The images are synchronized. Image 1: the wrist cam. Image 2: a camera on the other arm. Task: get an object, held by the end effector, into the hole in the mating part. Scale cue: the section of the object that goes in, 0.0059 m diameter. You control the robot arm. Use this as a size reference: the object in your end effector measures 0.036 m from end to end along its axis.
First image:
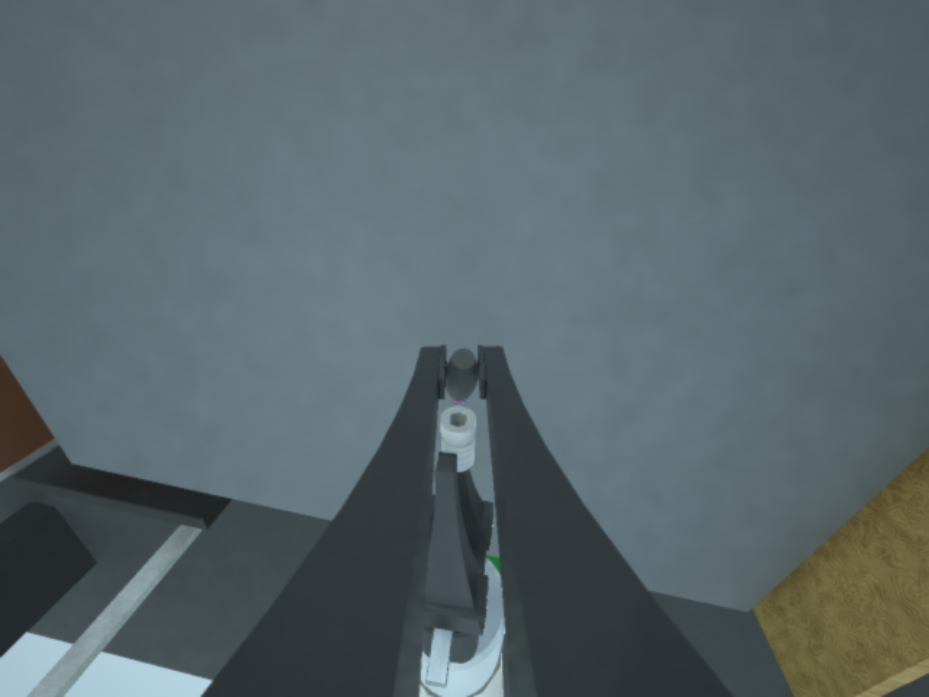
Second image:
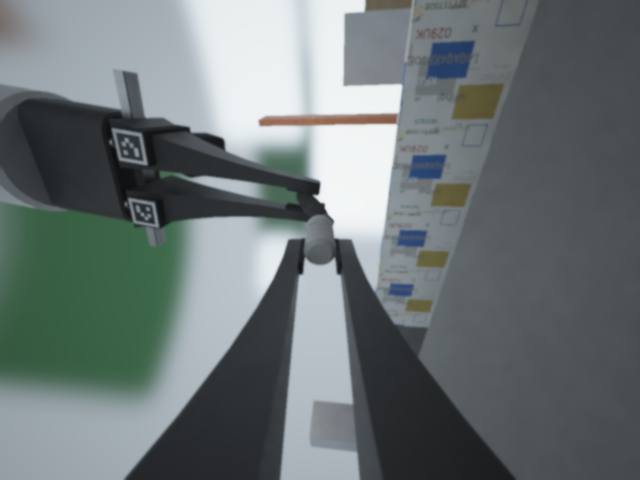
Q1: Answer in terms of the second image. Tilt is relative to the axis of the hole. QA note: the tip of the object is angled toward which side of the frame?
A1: Right
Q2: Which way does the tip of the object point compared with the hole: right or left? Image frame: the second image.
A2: Right
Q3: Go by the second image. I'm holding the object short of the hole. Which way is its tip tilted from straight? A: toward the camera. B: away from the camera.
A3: B
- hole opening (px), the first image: (458, 418)
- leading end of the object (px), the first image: (458, 398)
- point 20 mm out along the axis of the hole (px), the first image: (458, 376)
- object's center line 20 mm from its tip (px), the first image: (461, 378)
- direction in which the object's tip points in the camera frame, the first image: [-0.05, 0.42, 0.90]
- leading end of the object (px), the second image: (329, 223)
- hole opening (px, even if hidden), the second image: (319, 227)
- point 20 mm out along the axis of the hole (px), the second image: (319, 211)
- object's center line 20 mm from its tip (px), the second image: (312, 206)
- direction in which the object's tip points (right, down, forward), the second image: [0.46, 0.52, -0.72]
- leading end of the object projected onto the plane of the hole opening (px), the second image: (330, 228)
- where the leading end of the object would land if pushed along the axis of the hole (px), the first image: (458, 408)
